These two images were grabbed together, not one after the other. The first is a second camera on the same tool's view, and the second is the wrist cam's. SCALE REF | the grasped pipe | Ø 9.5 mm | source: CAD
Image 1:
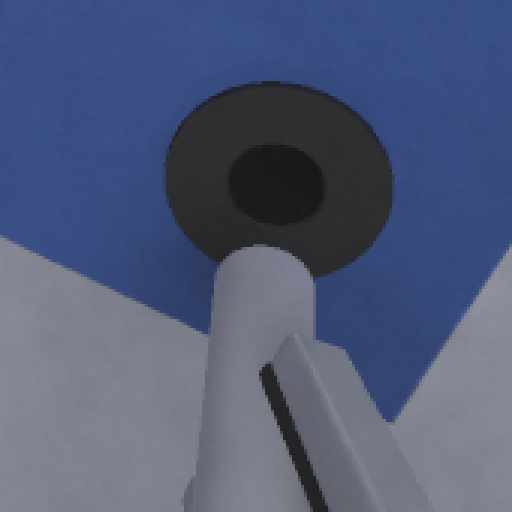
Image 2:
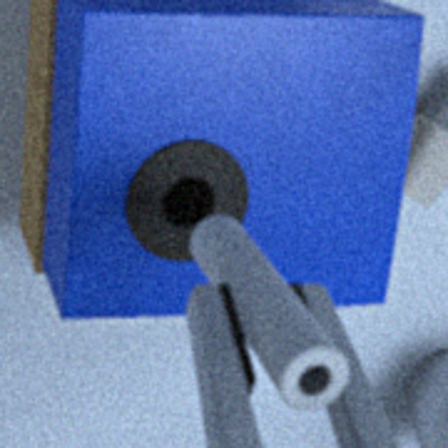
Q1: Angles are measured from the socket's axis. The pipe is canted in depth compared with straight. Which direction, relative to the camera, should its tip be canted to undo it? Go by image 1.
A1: Away from the camera
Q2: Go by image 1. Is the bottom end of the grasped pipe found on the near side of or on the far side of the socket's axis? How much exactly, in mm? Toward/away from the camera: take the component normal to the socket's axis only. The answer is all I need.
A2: far side, 0.5 mm
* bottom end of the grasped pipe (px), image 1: (264,287)
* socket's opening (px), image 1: (276,186)
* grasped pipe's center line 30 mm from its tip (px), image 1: (254,479)
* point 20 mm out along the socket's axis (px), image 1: (274,278)
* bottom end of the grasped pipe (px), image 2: (217,241)
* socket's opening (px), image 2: (188,203)
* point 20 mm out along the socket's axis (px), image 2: (220,242)
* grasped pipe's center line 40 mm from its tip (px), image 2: (293,349)
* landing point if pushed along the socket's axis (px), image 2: (184,199)
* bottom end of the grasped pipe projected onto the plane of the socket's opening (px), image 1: (266,189)
